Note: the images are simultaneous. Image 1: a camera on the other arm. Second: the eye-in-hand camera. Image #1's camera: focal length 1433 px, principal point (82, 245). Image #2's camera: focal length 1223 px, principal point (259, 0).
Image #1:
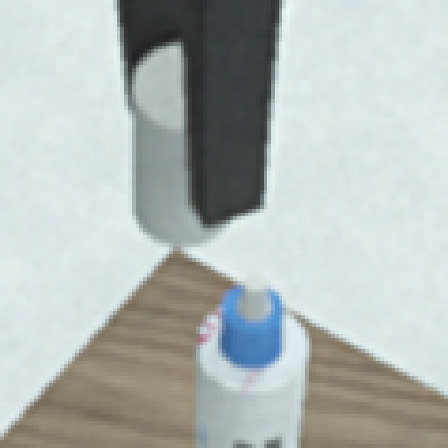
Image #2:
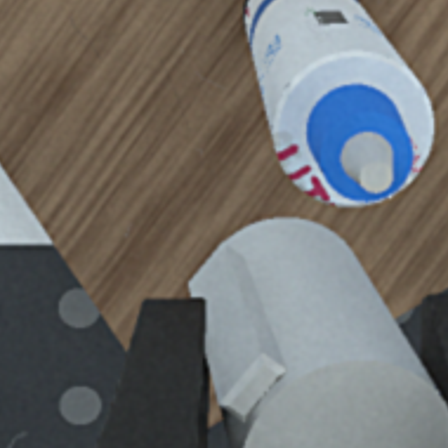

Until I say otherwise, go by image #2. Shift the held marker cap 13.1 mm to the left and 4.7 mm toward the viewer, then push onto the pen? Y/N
No. That move goes the wrong way. Tilt the held marker cap's back end 5° to the left, pivoting on its leading end. Move the held marker cap 13.1 mm to the right and 4.7 mm toward the viewer. Then slide it straight on.
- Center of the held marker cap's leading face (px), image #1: (182, 206)
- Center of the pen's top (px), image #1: (254, 282)
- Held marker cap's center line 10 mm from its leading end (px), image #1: (184, 169)
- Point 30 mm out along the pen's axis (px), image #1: (261, 159)
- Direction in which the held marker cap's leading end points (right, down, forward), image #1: [0.02, 0.57, 0.82]
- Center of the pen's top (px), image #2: (376, 177)
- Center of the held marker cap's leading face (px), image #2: (280, 297)
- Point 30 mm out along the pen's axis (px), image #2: (431, 292)
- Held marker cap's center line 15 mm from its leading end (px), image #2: (310, 369)
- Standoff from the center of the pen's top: 11.4 mm
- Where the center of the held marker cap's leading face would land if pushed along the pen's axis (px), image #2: (272, 253)
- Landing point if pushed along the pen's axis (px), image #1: (182, 251)

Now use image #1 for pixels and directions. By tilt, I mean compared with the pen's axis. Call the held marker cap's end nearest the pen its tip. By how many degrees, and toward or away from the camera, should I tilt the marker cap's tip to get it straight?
5 degrees, toward the camera.

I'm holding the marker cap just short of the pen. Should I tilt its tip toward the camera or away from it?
Toward the camera.
